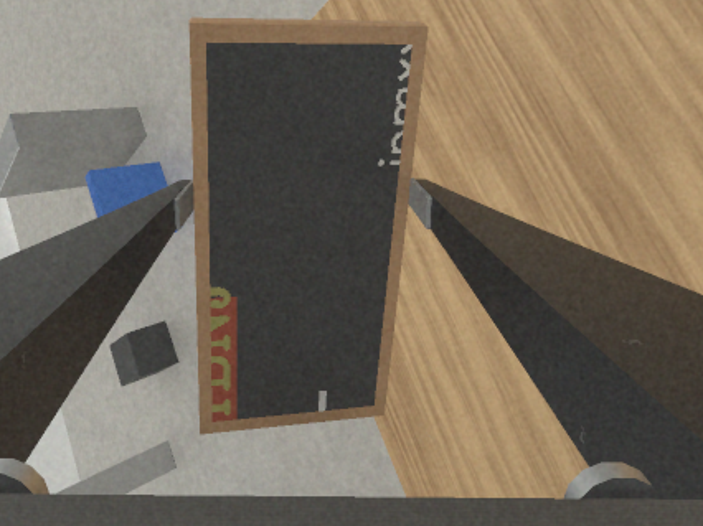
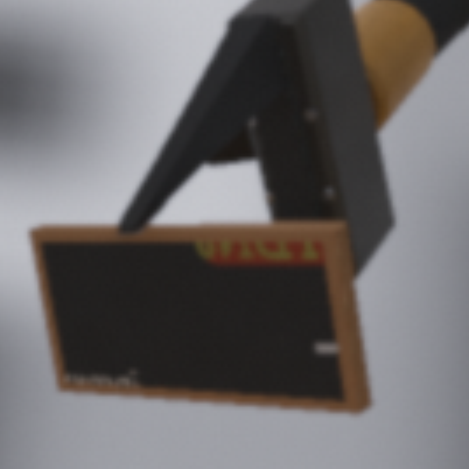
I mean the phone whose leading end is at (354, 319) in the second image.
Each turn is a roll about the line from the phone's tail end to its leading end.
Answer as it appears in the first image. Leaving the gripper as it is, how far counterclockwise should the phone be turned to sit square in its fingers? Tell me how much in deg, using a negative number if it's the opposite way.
-11
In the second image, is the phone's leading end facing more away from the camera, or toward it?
toward
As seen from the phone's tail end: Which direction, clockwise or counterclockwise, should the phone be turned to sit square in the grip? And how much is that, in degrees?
clockwise, 11°
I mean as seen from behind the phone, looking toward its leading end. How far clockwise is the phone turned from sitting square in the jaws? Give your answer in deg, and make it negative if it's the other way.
-11
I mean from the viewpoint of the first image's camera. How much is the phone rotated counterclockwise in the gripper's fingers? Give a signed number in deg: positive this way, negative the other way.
11
